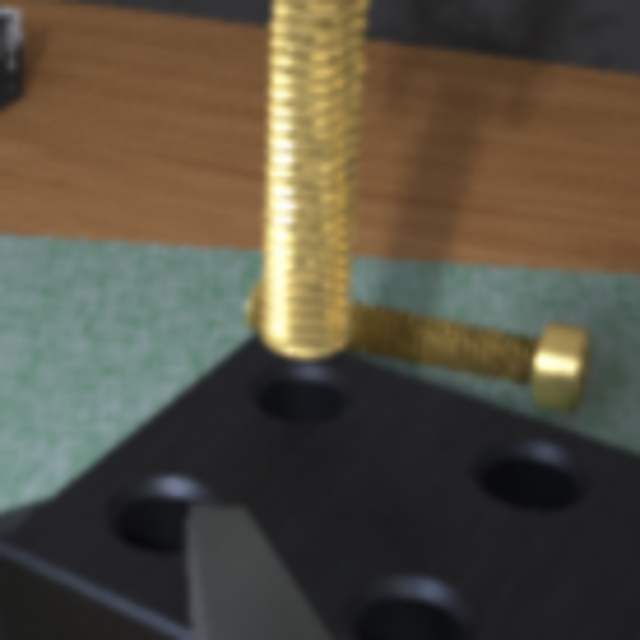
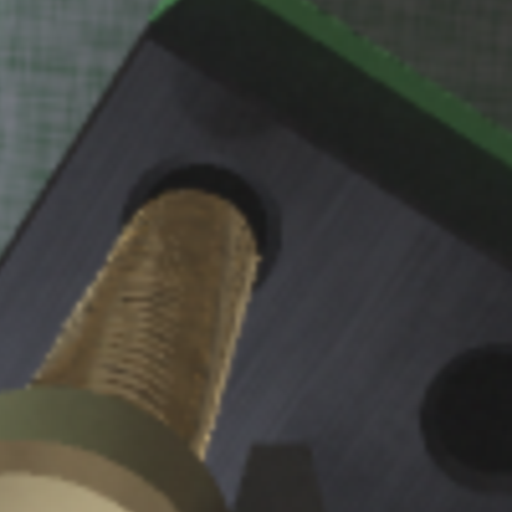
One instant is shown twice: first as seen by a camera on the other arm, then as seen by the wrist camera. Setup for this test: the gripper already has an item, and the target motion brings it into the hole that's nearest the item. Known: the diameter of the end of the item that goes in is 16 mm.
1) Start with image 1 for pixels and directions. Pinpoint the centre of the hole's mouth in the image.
(302, 392)
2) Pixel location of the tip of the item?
(304, 336)
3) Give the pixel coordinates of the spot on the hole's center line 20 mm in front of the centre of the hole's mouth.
(306, 298)
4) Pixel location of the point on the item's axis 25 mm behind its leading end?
(310, 214)
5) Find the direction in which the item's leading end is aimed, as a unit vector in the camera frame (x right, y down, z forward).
[0.01, 0.89, 0.46]
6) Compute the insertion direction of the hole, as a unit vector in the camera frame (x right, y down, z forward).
[0.01, 0.89, 0.46]
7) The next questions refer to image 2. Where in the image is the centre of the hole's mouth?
(201, 230)
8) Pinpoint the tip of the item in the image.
(190, 252)
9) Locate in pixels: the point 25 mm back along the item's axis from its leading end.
(164, 311)
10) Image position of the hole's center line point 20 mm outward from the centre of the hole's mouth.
(183, 271)
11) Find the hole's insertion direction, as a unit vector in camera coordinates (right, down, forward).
[0.01, -0.19, 0.98]
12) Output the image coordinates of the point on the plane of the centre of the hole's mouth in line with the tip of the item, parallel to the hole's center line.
(200, 229)
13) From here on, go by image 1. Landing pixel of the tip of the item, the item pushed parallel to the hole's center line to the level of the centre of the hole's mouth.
(301, 391)
